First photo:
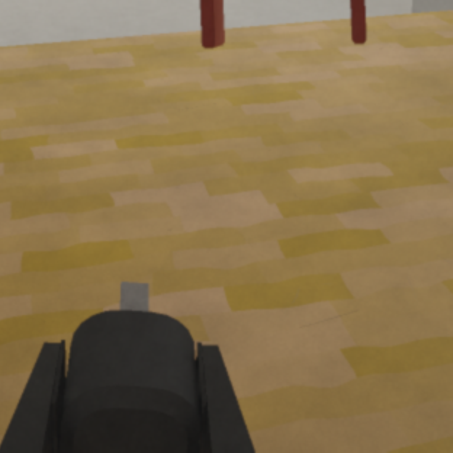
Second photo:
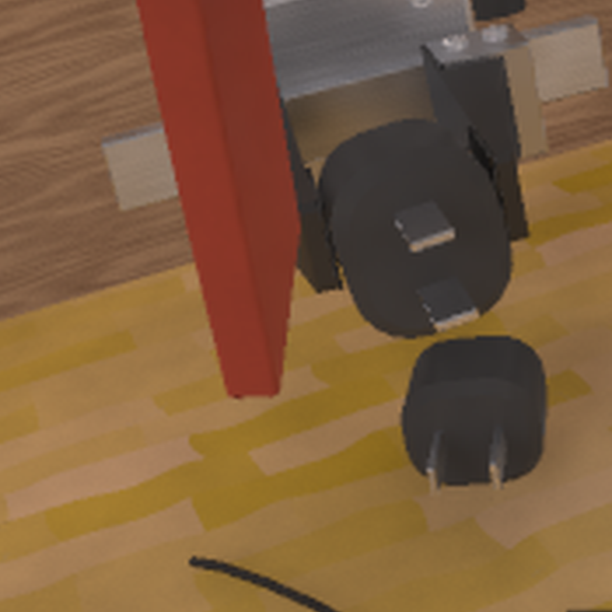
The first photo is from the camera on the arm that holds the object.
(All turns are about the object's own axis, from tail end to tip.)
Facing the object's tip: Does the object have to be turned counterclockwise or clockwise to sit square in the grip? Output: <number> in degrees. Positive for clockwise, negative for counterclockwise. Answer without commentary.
4

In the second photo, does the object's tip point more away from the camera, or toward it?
Toward
